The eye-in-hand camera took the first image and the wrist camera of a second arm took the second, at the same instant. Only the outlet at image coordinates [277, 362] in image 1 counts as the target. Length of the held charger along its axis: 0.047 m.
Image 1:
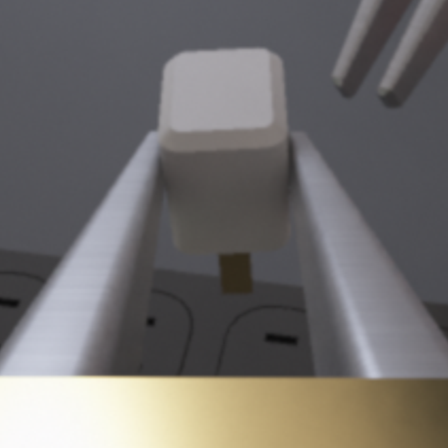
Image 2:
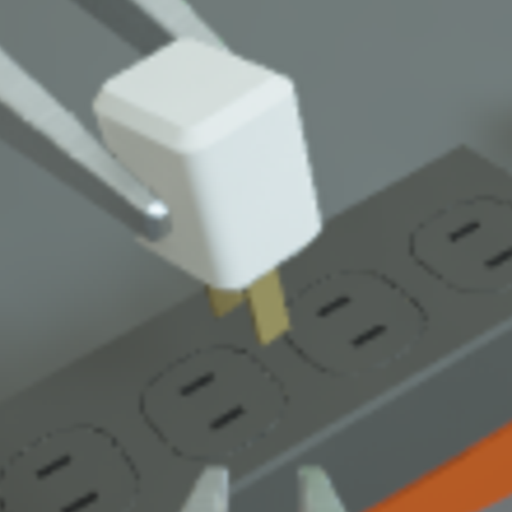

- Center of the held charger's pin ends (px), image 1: [237, 269]
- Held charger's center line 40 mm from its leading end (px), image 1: [224, 119]
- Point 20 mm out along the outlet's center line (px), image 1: [277, 303]
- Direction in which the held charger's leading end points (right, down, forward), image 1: [0.07, 0.75, 0.66]
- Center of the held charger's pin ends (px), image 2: [251, 322]
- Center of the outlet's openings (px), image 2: [212, 401]
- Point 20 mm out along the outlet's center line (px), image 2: [182, 322]
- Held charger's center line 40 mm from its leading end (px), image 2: [197, 122]
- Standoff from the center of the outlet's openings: 19 mm
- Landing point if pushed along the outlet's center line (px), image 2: [276, 398]
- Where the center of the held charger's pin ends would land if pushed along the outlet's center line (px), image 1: [239, 325]

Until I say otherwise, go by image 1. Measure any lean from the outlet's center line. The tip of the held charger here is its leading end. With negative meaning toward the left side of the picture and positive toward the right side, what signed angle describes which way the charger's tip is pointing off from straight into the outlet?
+2°

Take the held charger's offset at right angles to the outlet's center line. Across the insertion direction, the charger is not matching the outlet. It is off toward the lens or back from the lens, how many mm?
Back from the lens, 10 mm.

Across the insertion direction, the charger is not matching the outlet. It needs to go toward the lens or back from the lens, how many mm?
Toward the lens, 10 mm.

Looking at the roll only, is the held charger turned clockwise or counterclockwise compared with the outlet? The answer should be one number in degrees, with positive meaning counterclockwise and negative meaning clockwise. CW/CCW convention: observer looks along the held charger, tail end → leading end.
11
